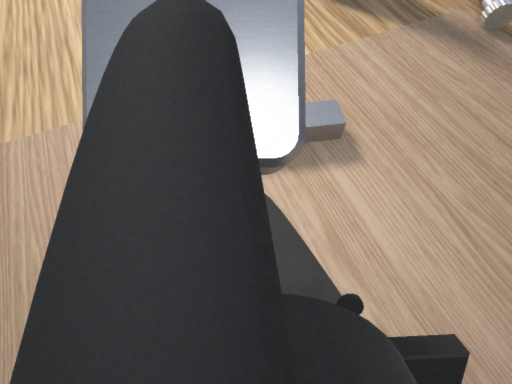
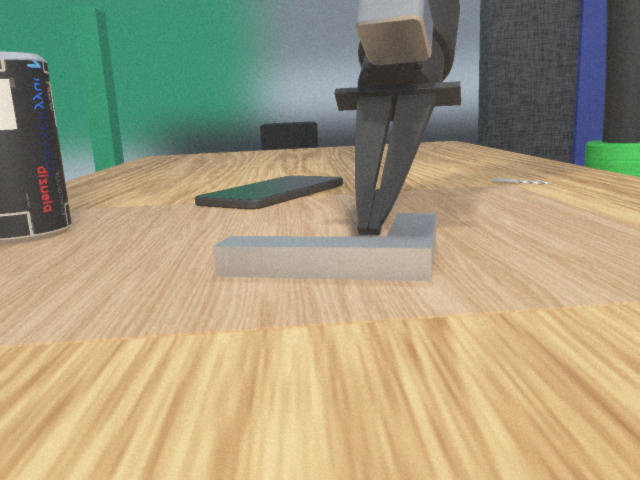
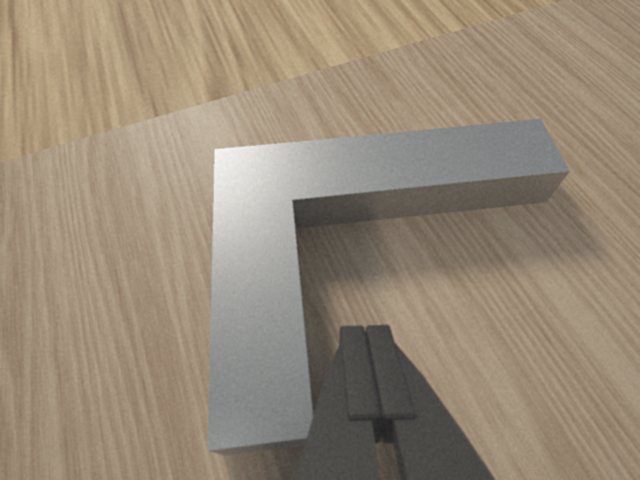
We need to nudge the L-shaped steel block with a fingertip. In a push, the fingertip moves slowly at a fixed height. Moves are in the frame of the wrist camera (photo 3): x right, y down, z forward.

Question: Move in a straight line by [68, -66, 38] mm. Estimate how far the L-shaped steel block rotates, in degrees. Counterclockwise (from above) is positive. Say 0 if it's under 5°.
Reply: 16
